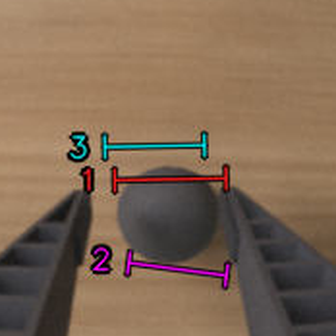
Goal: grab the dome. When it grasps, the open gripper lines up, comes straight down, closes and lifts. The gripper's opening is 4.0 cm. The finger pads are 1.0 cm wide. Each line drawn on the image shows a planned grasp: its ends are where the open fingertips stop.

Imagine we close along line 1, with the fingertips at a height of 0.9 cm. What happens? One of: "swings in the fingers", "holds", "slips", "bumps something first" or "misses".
slips
